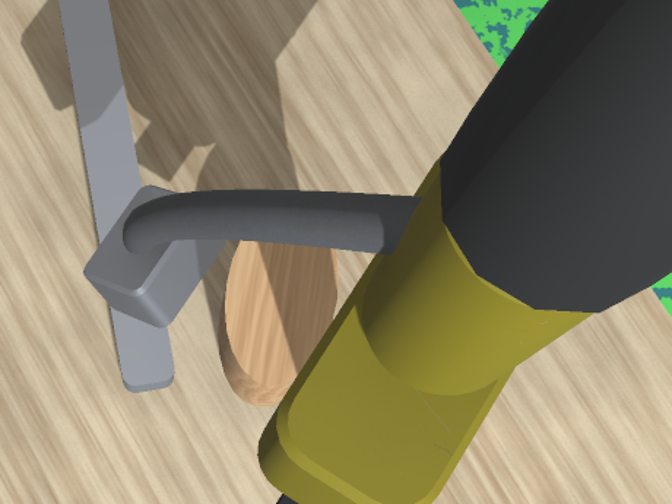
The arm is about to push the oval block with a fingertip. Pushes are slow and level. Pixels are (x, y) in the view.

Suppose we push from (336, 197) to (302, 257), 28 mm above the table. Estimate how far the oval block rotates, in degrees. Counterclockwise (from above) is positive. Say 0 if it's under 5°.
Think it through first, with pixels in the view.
In the view, it goes mostly down.
The center of mass is at (275, 306). Projected to the push's height, it's at (278, 300).
The push's line passes through the center of mass.
Pushing down, through the center of mass, slides it with almost no turn.
Answer: 0
